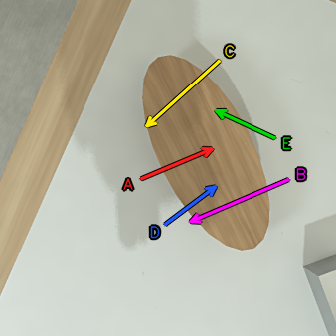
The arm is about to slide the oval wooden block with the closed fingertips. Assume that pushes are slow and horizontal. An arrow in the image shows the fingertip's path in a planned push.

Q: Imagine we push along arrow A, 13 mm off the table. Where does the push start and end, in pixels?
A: From (141, 178) to (211, 149)

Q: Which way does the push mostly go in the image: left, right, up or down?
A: right

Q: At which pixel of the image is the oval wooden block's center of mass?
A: (203, 152)

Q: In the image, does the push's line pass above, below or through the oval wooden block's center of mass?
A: Through it

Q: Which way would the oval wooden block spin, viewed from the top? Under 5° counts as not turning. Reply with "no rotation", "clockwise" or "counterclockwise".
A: no rotation
